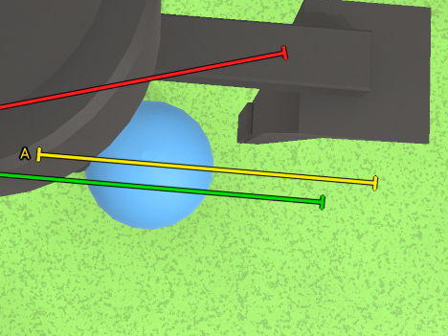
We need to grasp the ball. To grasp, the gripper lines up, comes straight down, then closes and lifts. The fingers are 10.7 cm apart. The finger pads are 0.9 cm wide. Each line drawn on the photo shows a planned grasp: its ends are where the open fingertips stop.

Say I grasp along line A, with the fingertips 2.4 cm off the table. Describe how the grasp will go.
It's held firmly, and lifts cleanly.
